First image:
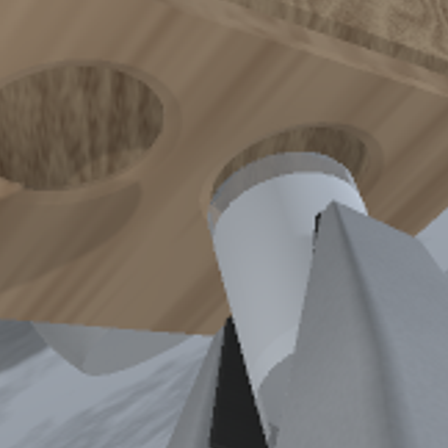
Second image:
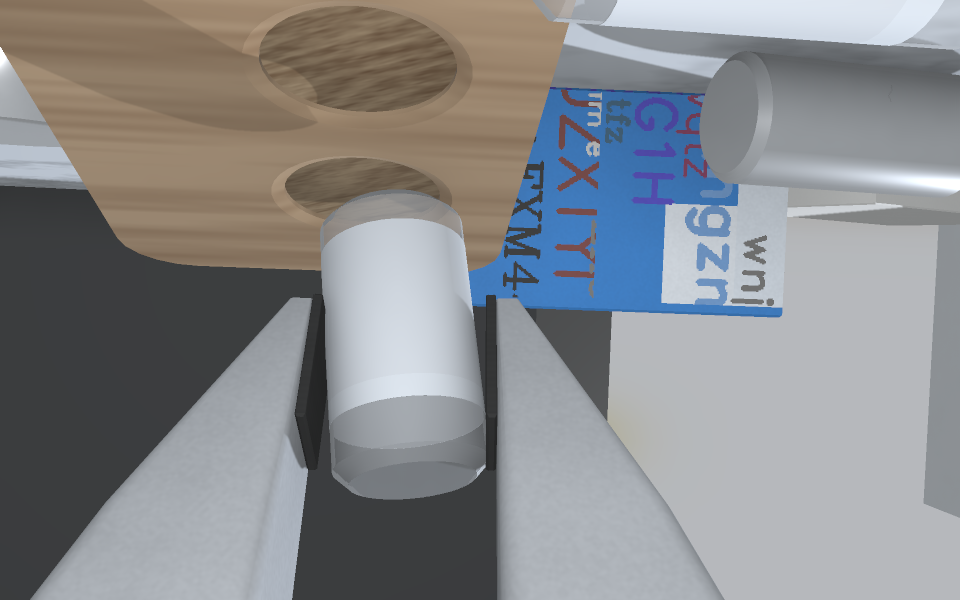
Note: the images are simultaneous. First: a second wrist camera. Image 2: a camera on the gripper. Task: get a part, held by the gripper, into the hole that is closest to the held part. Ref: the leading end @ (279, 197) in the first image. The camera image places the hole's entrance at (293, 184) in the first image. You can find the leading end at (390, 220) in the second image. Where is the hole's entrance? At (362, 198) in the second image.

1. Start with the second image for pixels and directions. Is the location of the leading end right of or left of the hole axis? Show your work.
Leading end at (390, 220), hole at (362, 198)
Gap along the axis ≈ 7.5 mm
Pushed straight in, it lands at (392, 175)
Its miss has a component of 28.7 px right
Scale that way ≈ 6.37 px/mm
Offset = 28.7 / 6.37 = 4.5 mm
So: Right
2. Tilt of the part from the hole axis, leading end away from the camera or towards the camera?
Away
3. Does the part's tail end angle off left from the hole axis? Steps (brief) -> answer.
Leading end at (390, 220)
30 mm back along its center line: (406, 406)
If it were straight, that would be at (383, 414)
The difference has a component of 22.1 px right
At about 7.17 px/mm, that's 22.1 / 7.17 = 3.1 mm
Its tail end leans asin(3.1 / 30) = 6° that way, so its leading end points left
So: No
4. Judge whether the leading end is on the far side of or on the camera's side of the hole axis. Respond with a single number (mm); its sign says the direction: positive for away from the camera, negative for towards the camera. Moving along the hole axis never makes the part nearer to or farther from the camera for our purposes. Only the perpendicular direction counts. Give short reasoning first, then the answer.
The second image: leading end at (390, 220), hole at (362, 198)
The first image: leading end at (279, 197), hole at (293, 184)
Let g be the gap along the axis, d the offset away from the second image's camera, and s the offset to the right in the second image
s ≈ 4.5 mm
In the second image it looks 3.0 mm out along the axis: 0.9 g + 0.43 d - 0.01 s = 3.0
In the first image it looks -2.4 mm across the axis (right is positive): 0.67 d + 0.75 s = -2.4
Solving: g = 7.5 mm, d = -8.6 mm
So: -8.6
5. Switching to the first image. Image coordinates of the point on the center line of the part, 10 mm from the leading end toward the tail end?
(296, 249)
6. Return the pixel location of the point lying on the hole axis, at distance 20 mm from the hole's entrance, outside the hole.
(331, 294)
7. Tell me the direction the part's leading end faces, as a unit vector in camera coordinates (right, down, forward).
[-0.30, -0.74, 0.60]
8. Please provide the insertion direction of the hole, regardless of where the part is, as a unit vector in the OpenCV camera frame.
[-0.32, -0.83, 0.47]
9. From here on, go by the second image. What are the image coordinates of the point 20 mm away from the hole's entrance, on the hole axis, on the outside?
(357, 315)
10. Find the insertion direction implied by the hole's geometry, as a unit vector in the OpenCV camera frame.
[0.00, -0.94, 0.34]
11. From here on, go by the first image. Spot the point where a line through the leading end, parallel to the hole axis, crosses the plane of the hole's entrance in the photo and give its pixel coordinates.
(265, 155)
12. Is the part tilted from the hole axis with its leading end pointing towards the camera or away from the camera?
Away
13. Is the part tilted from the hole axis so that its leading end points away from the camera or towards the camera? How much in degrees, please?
9° away
